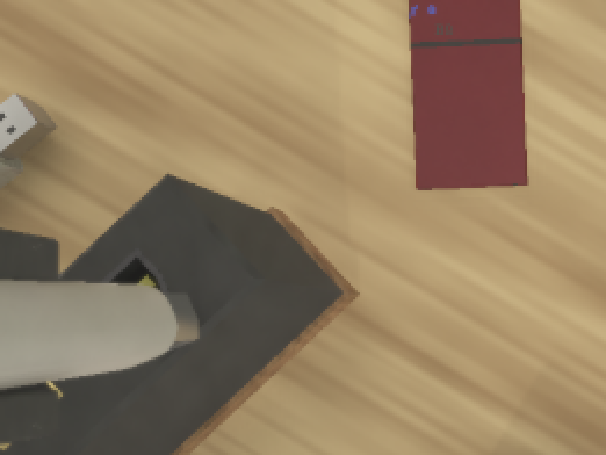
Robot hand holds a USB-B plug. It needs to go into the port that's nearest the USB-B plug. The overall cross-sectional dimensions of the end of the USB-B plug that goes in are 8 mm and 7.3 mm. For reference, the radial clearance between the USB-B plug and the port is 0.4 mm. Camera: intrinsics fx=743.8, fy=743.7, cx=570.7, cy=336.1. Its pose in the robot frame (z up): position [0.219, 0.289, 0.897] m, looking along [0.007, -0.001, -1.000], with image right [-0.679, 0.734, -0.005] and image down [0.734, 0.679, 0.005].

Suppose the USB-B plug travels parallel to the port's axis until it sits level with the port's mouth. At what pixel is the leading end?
[176, 324]
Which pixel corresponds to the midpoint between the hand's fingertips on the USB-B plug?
[23, 336]
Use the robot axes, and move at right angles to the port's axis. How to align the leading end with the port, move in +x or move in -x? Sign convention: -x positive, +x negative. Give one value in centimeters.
-0.10
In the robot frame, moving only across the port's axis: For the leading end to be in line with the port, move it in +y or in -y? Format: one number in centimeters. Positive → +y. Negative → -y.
-0.85
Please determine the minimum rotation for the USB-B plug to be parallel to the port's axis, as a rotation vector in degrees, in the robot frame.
[3, -1, 0]
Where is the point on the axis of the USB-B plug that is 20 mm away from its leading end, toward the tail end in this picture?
[97, 329]
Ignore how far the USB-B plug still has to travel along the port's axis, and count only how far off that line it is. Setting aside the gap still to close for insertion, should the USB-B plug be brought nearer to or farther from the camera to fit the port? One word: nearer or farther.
farther
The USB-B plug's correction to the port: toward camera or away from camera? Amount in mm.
Away from camera, 7.2 mm.
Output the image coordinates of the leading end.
[174, 324]
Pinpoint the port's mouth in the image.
[133, 293]
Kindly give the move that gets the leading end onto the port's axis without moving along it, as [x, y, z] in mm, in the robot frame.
[1.0, -8.5, 0.0]
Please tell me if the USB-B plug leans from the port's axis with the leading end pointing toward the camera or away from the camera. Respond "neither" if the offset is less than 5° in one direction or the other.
neither
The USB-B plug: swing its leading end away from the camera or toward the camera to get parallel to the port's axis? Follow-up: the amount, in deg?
1° toward
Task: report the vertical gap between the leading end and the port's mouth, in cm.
0.08
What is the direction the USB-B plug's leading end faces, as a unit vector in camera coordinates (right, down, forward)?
[-0.02, -0.05, 1.00]
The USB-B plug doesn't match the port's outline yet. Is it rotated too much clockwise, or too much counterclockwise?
It's rotated too much clockwise.
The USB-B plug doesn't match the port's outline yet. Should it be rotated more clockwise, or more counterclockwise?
It should be rotated more counterclockwise.
